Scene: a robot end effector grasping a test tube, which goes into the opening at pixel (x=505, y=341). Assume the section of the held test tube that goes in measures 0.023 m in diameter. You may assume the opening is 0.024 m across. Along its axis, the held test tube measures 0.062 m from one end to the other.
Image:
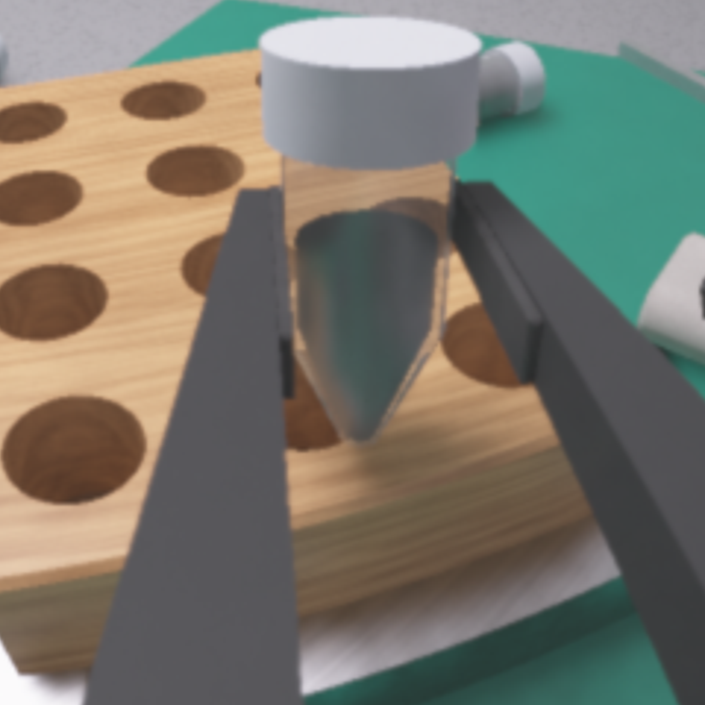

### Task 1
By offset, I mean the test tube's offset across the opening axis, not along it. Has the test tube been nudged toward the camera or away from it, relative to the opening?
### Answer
Toward it

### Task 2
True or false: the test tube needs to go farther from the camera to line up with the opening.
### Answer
True

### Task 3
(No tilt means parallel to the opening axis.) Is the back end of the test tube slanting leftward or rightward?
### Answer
It slants leftward.

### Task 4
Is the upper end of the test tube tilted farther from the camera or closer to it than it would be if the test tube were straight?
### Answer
farther

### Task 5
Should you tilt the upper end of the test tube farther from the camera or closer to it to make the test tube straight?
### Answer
closer

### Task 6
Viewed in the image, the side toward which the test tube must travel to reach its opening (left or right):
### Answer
Right
